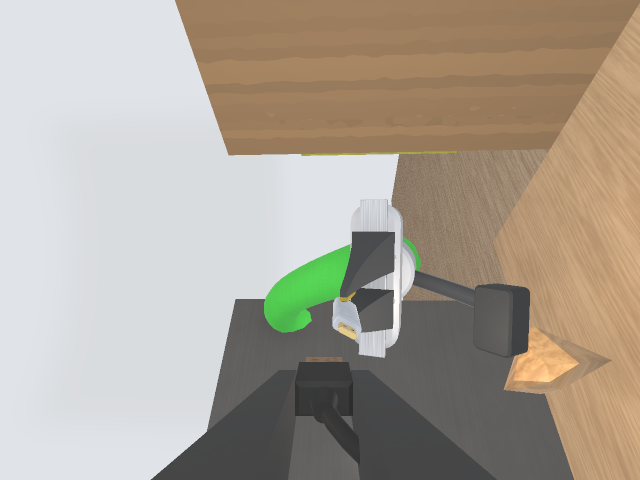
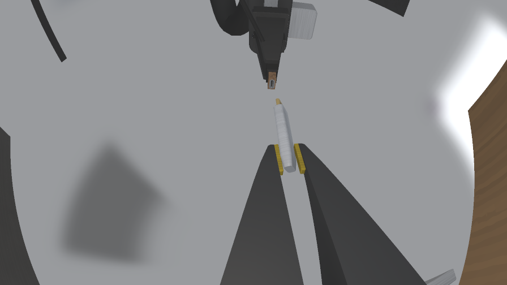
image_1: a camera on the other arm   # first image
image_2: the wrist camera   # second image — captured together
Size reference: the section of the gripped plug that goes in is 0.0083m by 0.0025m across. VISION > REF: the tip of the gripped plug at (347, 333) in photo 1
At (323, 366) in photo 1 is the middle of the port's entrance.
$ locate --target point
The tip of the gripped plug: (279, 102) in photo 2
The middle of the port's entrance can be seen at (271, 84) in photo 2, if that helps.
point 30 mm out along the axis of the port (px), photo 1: (323, 340)
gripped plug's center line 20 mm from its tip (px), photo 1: (346, 318)
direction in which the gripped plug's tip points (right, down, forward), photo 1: [-0.04, 0.09, -1.00]
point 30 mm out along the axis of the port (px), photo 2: (272, 114)
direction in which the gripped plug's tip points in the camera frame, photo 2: [-0.05, -0.85, 0.53]
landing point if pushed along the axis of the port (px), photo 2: (277, 75)
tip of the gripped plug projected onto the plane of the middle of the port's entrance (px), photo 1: (353, 354)
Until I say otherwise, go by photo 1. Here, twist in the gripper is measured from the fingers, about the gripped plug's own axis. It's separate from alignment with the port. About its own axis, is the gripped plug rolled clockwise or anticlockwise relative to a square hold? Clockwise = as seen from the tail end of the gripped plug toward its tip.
anticlockwise
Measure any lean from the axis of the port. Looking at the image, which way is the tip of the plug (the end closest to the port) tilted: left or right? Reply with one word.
left
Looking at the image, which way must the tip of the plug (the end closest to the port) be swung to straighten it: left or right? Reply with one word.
right
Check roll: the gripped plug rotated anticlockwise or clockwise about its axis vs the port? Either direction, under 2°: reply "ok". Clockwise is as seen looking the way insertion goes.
anticlockwise
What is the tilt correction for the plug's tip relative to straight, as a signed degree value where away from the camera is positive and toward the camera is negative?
-5°
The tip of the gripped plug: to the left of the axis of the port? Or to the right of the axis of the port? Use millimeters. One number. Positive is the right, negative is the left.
+10.0
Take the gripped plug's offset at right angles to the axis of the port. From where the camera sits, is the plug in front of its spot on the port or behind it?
in front
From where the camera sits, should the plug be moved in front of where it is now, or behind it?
behind
